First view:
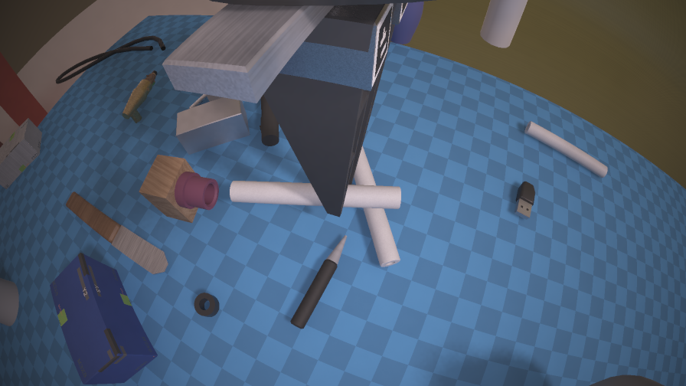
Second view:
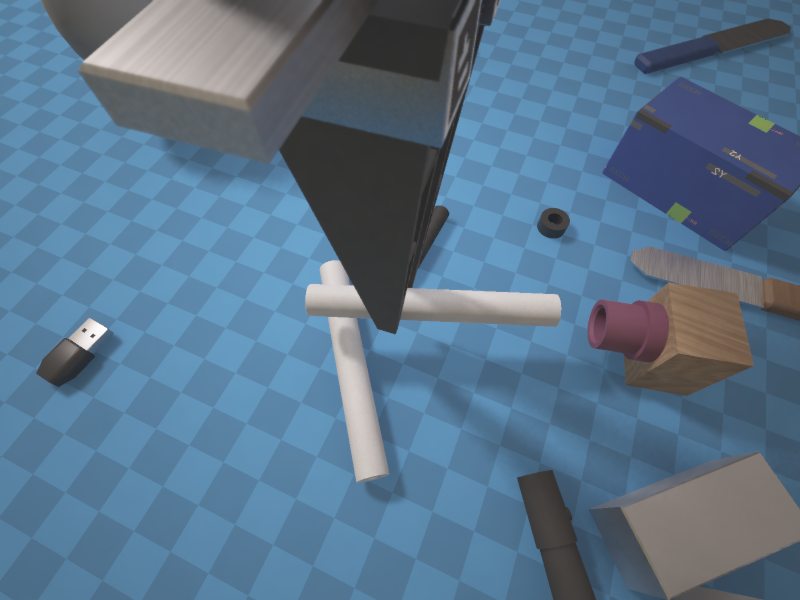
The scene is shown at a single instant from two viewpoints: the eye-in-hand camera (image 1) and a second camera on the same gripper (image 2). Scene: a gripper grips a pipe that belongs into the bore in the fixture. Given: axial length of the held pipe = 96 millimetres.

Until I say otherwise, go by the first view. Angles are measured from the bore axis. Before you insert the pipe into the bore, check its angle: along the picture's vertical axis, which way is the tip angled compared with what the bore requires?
Down
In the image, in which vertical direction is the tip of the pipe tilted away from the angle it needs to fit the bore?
Down
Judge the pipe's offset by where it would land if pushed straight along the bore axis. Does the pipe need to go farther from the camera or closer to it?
Farther from the camera, by 6.5 mm.
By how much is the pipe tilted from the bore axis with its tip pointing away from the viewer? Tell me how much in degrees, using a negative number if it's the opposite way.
-3
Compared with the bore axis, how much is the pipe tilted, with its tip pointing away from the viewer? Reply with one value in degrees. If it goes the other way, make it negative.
-3
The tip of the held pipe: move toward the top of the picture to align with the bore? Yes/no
No
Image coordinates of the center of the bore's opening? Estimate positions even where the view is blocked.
(211, 194)
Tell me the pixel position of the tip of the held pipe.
(233, 191)
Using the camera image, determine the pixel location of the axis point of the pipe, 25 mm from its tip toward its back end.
(273, 192)
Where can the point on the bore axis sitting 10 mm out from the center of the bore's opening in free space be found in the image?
(224, 197)
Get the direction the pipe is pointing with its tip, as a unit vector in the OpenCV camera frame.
[-1.00, -0.04, 0.03]
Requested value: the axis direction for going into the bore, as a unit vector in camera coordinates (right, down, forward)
[-0.98, -0.16, 0.09]
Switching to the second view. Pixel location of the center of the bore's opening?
(597, 323)
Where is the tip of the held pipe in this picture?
(555, 310)
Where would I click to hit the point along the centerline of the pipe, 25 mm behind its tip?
(490, 307)
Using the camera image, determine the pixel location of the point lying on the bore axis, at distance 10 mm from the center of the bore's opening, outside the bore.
(572, 319)
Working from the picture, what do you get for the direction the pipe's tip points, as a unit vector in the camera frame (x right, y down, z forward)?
[1.00, 0.04, -0.02]
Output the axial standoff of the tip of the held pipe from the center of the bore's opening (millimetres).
19.3 mm
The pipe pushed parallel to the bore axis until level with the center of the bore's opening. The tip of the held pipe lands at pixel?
(606, 318)
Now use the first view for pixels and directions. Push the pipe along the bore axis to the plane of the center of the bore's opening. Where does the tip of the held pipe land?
(207, 186)
